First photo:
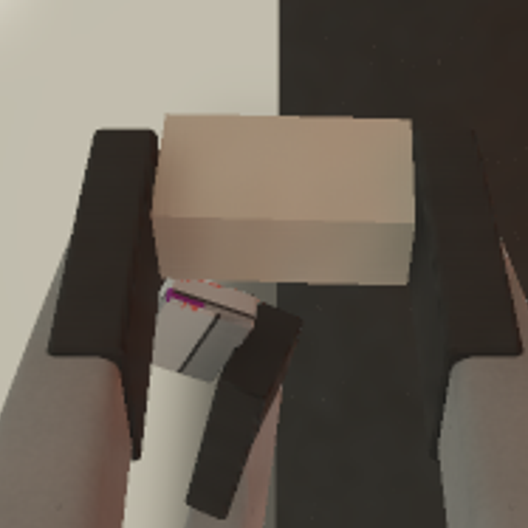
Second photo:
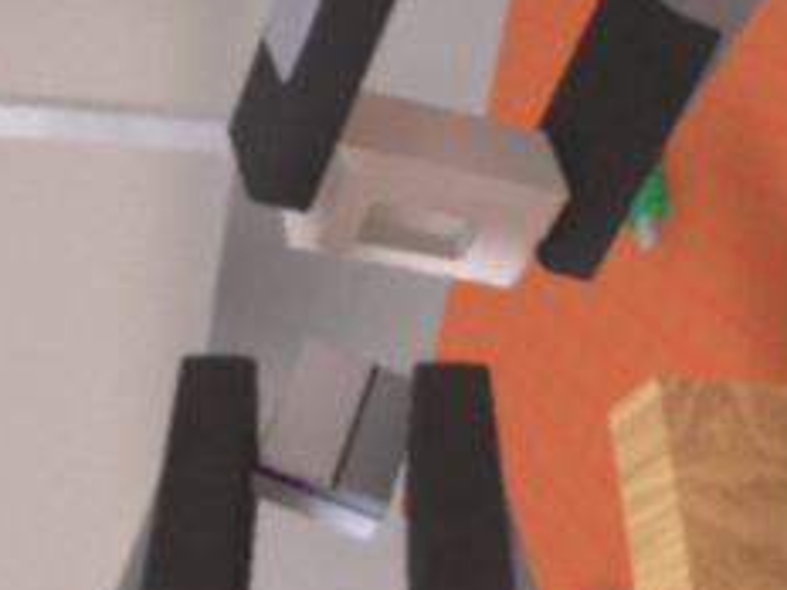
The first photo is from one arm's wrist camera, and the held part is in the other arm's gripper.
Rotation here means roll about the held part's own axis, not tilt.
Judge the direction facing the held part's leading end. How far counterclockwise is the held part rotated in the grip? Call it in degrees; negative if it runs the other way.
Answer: 15
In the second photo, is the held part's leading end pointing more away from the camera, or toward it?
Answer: away
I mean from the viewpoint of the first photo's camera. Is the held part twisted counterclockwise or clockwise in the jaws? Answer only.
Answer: counterclockwise
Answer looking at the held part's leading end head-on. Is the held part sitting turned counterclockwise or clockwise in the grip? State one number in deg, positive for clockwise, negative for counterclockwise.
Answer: -15
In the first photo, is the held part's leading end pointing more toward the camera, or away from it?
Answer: toward
